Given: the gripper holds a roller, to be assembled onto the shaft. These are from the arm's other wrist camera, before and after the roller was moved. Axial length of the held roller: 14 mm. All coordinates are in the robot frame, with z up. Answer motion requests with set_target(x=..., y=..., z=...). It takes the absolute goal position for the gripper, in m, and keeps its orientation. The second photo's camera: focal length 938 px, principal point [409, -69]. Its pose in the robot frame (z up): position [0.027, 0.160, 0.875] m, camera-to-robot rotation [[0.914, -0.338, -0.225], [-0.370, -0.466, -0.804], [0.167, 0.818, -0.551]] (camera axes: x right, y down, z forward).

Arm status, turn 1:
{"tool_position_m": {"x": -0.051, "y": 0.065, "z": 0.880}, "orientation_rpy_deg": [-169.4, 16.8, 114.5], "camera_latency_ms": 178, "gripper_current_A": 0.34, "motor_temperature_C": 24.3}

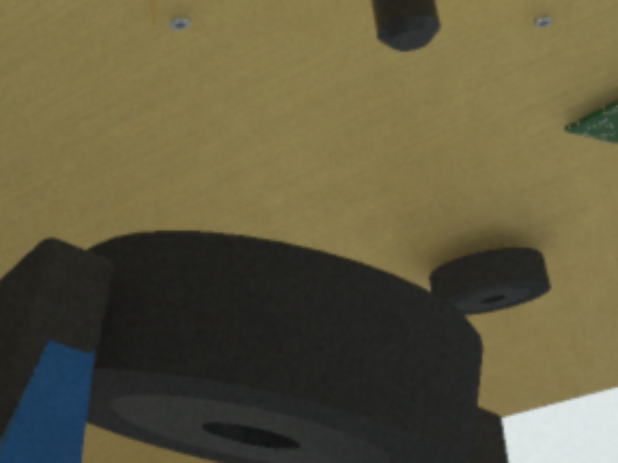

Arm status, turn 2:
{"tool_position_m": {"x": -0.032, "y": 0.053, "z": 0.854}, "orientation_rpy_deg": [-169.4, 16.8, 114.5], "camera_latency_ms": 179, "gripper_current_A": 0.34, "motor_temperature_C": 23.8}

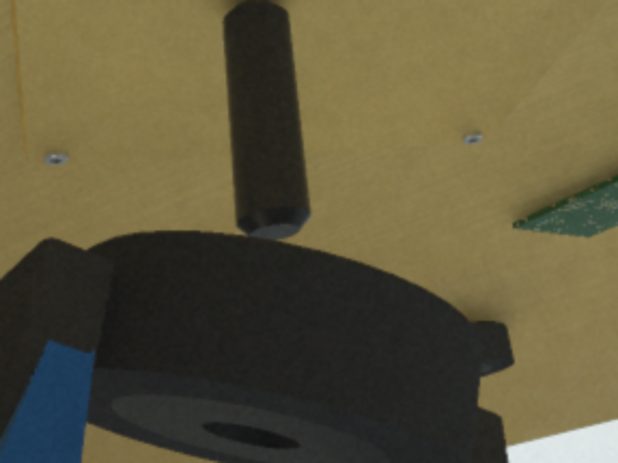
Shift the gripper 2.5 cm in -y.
set_target(x=-0.032, y=0.028, z=0.854)
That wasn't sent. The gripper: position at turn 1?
{"x": -0.051, "y": 0.065, "z": 0.880}
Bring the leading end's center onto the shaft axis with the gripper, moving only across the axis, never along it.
set_target(x=-0.032, y=0.053, z=0.854)
